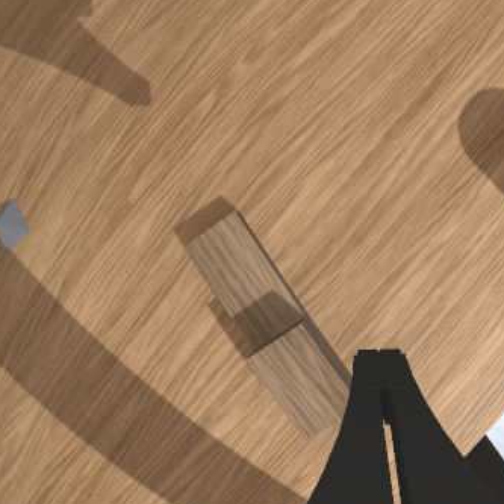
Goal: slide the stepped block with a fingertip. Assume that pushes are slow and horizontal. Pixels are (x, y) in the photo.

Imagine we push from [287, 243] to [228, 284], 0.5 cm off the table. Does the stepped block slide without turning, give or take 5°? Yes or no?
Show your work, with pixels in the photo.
In the photo, it goes mostly left.
The center of mass is at [285, 342].
The push's line passes above the center of mass.
Pushing left, above the center of mass, turns it counterclockwise.
Answer: No
